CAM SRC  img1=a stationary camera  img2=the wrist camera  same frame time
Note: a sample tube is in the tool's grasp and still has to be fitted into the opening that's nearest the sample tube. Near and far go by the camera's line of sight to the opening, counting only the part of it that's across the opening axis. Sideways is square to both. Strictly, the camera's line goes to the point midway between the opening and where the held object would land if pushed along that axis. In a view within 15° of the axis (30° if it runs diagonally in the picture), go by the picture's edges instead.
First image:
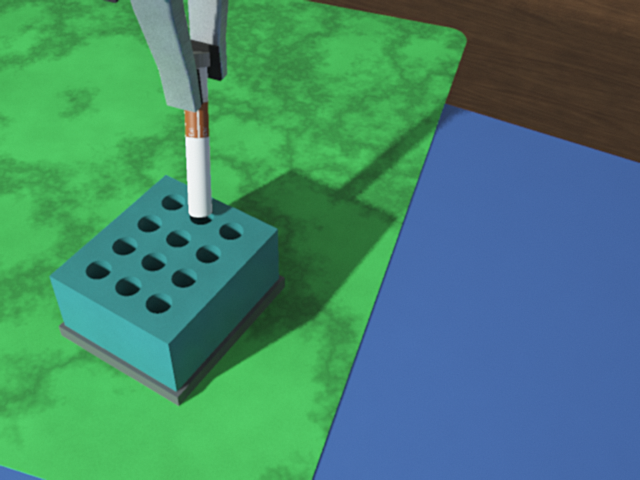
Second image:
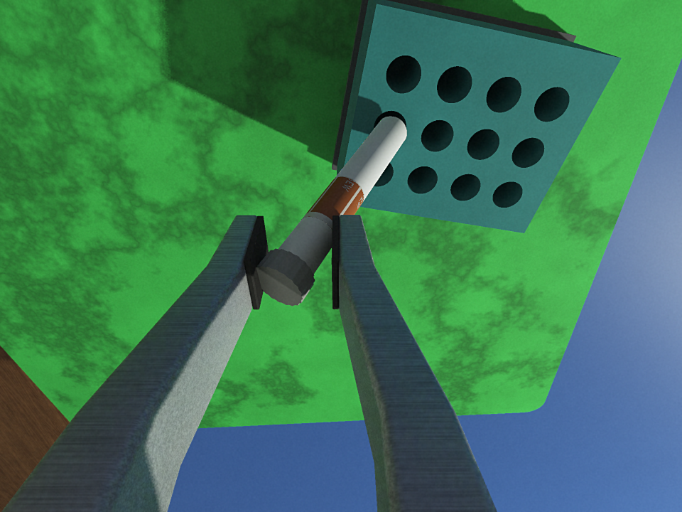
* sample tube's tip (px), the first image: (200, 214)
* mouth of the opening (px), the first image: (201, 216)
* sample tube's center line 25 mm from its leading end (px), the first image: (198, 160)
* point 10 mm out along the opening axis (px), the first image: (199, 200)
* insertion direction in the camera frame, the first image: [-0.02, 0.69, 0.73]
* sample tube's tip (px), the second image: (393, 129)
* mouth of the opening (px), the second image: (389, 127)
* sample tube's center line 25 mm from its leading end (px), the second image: (362, 170)
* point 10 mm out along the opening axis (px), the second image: (393, 137)
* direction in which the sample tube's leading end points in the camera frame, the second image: [0.44, -0.68, 0.59]
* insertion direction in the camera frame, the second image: [0.00, -0.60, 0.80]
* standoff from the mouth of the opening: 2.4 mm
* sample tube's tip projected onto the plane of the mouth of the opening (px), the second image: (392, 127)
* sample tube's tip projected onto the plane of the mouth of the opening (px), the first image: (201, 217)

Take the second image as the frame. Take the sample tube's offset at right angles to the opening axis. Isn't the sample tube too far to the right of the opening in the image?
Yes

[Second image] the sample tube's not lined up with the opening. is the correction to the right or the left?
to the left

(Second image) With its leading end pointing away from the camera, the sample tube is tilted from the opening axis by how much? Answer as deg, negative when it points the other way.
-1

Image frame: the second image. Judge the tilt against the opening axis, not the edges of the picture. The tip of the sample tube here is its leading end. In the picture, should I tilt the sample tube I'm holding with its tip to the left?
Yes

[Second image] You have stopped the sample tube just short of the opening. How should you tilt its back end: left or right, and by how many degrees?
Right, 29°

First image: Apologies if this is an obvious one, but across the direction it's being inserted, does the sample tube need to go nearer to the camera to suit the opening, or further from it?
further

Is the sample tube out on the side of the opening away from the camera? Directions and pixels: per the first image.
No
